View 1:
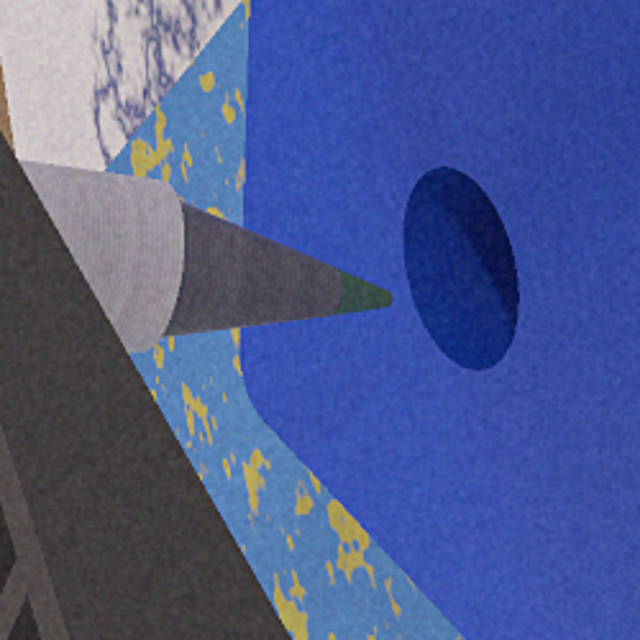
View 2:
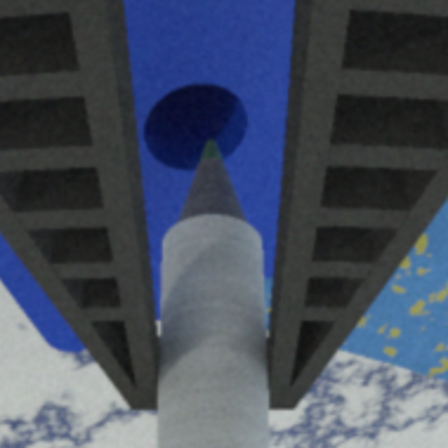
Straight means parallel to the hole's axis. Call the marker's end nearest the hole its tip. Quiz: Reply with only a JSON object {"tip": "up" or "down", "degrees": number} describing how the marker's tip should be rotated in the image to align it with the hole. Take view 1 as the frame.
{"tip": "up", "degrees": 16}
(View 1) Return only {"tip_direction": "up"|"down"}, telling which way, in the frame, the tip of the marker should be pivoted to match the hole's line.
{"tip_direction": "up"}
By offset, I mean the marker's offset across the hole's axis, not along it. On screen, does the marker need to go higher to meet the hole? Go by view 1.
Yes
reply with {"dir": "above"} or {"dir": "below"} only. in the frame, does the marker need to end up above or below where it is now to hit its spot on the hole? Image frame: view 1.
{"dir": "above"}
